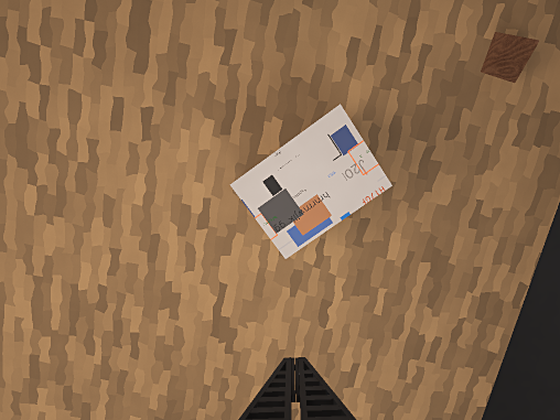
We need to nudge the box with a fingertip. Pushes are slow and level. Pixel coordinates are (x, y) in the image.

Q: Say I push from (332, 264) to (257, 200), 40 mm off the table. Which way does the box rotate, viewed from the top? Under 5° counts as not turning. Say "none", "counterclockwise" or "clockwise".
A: clockwise
